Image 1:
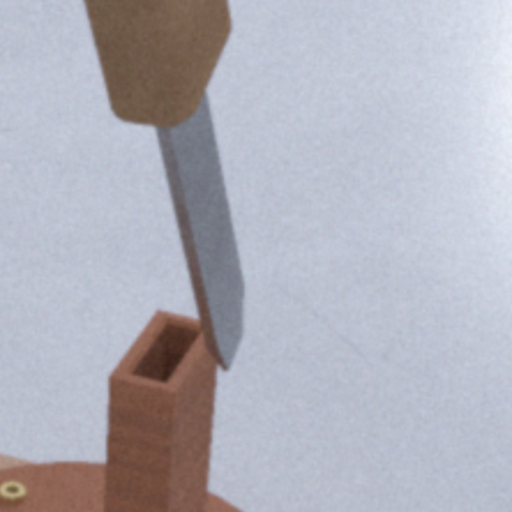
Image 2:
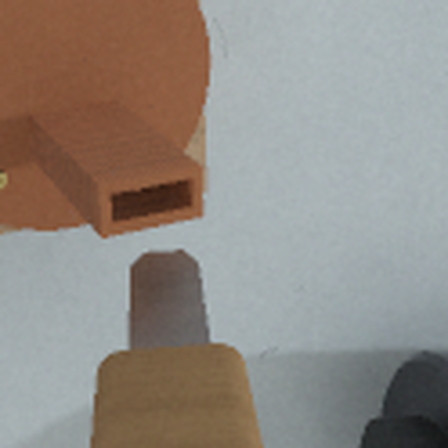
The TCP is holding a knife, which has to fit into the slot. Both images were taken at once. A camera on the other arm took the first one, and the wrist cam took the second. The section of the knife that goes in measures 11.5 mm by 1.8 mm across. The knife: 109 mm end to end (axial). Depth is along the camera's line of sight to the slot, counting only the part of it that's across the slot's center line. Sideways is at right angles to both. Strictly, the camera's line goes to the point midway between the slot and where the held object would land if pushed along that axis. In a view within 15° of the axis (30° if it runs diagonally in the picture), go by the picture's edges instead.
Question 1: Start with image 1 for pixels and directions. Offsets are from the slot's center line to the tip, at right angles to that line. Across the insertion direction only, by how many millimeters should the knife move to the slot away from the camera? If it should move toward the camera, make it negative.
+1.6 mm

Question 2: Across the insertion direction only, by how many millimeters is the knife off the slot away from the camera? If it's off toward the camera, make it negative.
-1.6 mm

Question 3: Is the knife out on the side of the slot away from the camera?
No

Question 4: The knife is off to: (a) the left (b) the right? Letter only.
b

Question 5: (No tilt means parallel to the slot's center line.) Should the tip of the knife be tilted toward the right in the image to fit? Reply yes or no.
no

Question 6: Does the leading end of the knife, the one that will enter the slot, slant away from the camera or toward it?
away
